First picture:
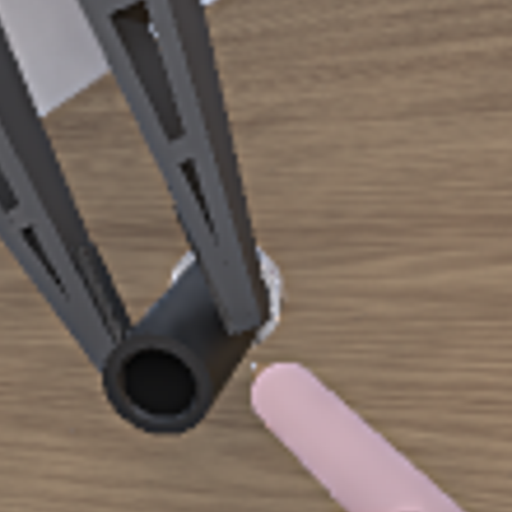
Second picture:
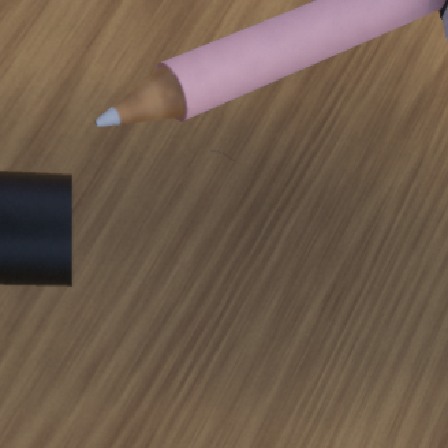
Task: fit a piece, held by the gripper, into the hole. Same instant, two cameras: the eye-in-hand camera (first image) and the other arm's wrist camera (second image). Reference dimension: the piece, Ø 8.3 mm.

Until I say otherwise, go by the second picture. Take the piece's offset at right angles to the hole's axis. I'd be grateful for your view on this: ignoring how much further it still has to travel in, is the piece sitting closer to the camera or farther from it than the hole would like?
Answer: farther
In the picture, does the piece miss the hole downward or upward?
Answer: It misses upward in the picture.
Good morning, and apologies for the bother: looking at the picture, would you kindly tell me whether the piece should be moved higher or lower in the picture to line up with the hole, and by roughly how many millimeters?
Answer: Lower, by 14.1 mm
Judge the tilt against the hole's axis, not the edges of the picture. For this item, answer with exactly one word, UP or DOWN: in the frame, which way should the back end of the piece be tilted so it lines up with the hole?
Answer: DOWN
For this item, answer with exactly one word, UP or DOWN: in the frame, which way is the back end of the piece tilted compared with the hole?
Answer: UP
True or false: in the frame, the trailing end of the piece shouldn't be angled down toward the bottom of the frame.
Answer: False
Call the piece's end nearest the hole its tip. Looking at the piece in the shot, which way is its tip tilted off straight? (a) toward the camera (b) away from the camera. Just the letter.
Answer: a
